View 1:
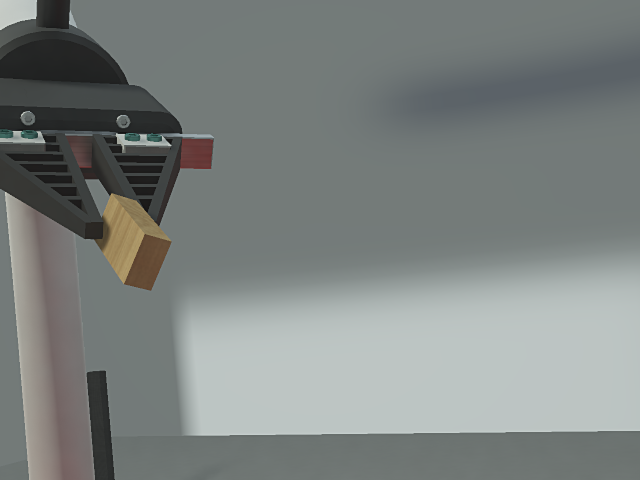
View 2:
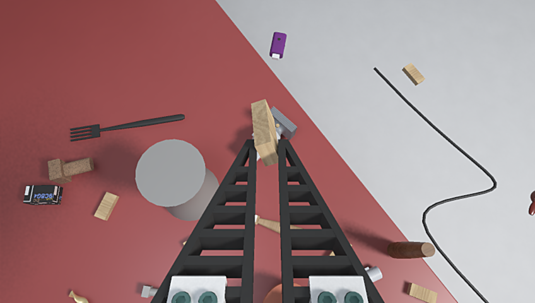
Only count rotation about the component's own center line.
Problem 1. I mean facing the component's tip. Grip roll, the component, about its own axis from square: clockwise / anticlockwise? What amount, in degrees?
19° clockwise
